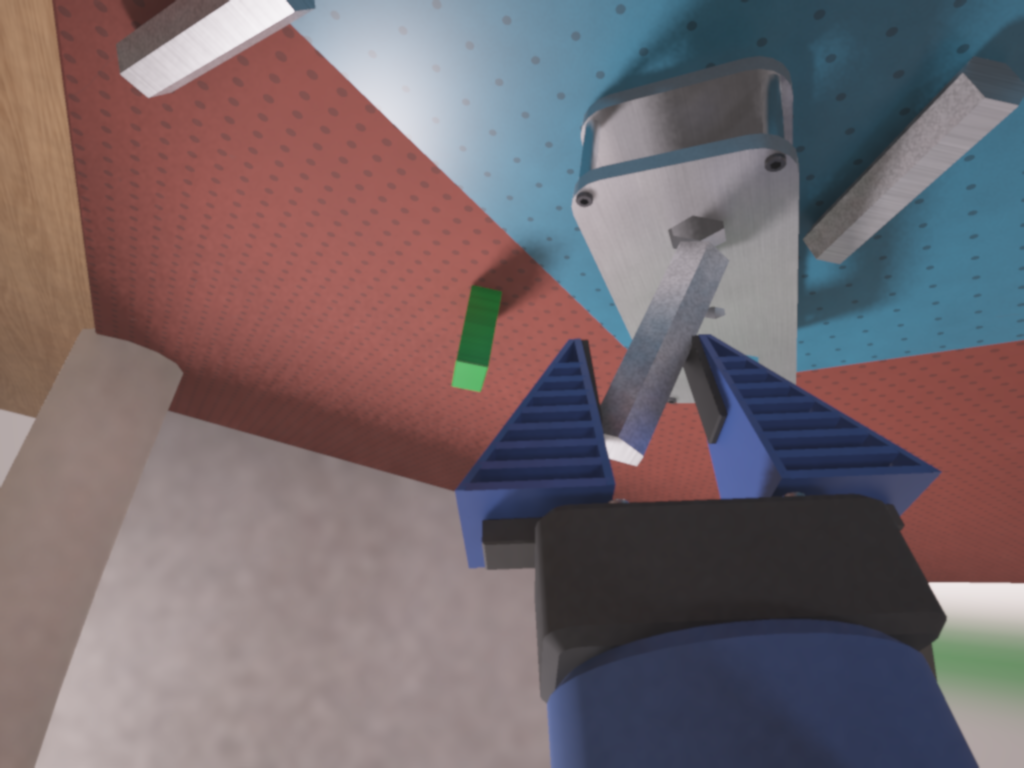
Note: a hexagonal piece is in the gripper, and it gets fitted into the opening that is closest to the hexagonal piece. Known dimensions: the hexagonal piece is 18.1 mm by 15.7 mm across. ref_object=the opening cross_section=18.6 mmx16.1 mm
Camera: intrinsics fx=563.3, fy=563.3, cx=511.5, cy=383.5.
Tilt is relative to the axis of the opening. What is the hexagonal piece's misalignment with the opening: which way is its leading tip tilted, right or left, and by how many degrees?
Right, 19 degrees
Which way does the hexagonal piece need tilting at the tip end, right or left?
Left
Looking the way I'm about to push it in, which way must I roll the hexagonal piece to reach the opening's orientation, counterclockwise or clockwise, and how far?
Counterclockwise, 23°.
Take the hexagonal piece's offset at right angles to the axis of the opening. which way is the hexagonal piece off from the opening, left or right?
right
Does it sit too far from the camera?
Yes.
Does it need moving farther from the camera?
No.
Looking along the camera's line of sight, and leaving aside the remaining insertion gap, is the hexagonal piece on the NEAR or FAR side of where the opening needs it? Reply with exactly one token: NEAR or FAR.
FAR
